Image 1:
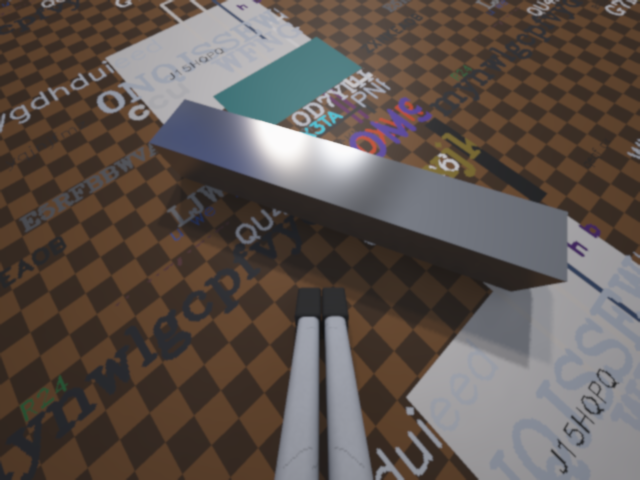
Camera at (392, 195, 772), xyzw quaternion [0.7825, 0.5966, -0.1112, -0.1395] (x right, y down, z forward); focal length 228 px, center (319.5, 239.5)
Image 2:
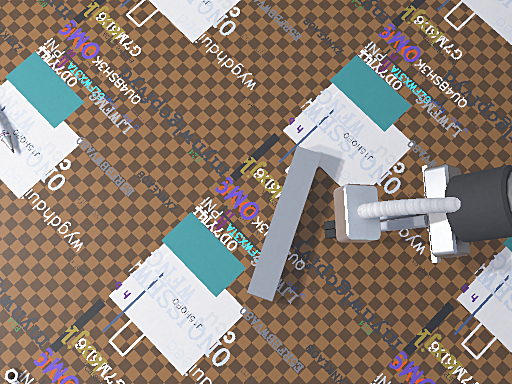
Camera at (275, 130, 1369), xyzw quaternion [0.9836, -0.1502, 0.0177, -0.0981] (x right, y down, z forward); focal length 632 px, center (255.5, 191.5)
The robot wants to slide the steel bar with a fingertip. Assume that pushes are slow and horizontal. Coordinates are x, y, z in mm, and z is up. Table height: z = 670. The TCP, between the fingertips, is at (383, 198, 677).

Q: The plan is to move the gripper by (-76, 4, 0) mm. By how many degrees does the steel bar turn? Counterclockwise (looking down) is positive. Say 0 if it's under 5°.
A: -21

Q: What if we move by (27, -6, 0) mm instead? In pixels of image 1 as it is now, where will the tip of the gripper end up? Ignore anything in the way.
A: (325, 377)

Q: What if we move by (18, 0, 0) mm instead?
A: (334, 346)
